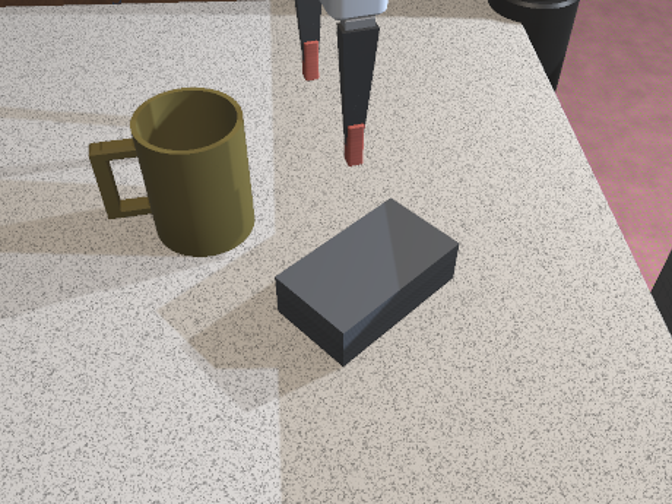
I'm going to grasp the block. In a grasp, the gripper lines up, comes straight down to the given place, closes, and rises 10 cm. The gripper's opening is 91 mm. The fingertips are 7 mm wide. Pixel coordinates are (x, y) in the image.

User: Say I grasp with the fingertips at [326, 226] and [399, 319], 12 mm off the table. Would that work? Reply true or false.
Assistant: true
